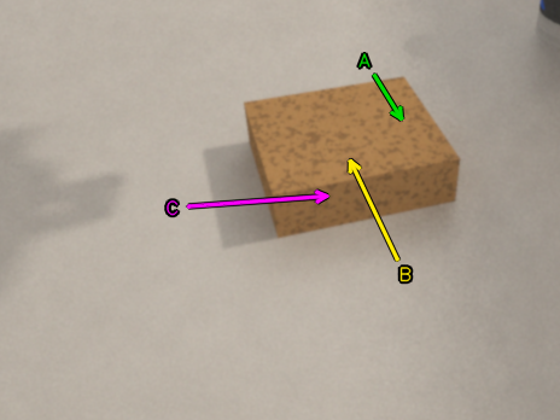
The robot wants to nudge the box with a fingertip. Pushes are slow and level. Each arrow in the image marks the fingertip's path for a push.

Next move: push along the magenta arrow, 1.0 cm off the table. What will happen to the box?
It slides, and turns counterclockwise by about 25° (seen from above).
